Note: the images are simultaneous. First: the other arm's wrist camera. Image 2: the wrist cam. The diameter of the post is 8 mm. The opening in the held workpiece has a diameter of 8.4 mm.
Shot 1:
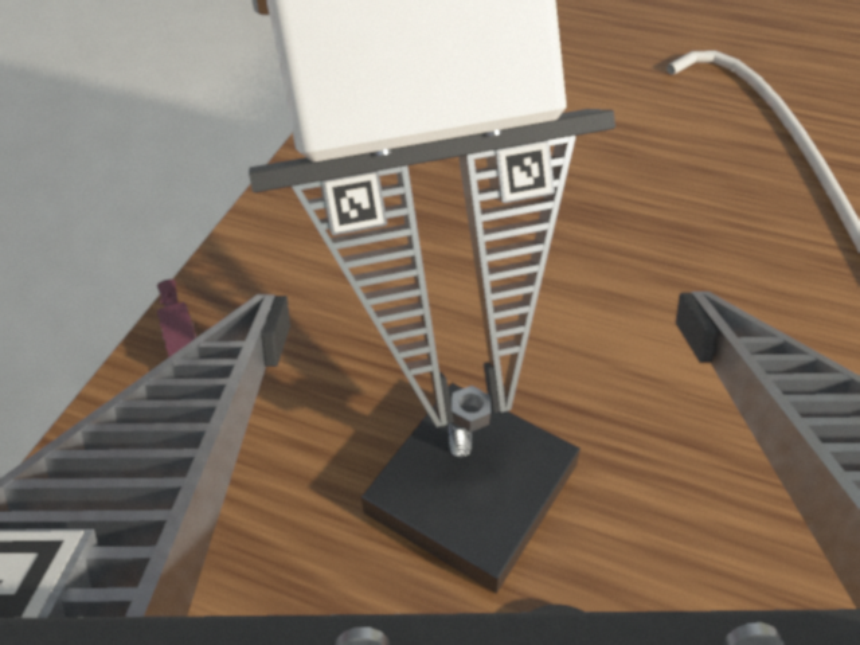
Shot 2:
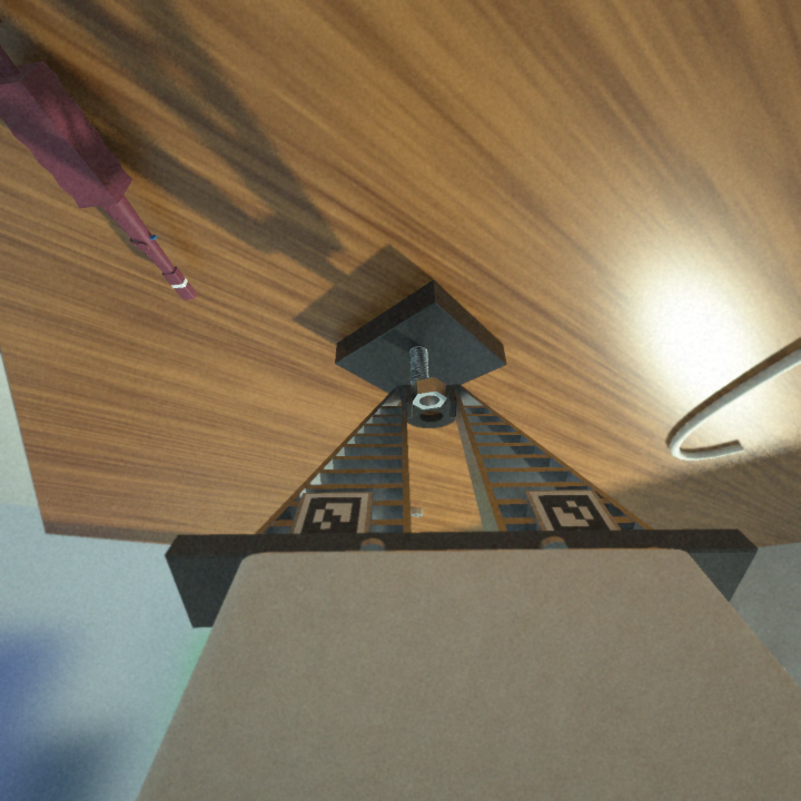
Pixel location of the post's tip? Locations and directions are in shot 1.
(460,420)
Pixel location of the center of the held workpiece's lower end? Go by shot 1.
(470,414)
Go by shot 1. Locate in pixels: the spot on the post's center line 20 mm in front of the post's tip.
(461,385)
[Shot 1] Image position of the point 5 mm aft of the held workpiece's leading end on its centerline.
(470,406)
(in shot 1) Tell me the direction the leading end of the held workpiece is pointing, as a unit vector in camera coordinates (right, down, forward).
[-0.02, 0.67, 0.74]
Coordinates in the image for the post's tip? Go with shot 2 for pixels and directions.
(419,383)
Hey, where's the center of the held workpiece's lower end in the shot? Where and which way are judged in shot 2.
(428,386)
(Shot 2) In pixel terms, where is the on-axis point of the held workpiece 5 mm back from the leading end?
(429,396)
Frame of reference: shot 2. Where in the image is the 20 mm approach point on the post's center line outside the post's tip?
(421,426)
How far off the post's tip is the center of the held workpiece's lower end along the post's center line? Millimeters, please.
2 mm
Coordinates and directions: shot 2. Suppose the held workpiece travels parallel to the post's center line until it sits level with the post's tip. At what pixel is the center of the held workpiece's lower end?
(427,383)
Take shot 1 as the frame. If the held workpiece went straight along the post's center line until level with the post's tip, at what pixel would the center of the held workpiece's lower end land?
(470,417)
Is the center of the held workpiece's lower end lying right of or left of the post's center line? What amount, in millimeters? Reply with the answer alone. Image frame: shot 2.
3 mm right
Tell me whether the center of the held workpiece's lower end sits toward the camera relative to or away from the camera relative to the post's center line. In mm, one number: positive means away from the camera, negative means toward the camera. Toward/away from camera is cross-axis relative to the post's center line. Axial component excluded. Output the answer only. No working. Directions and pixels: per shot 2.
0
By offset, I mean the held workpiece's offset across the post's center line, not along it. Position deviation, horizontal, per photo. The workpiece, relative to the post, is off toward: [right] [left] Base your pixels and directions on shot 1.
Right
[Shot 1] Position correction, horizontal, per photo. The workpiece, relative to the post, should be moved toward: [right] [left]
Left
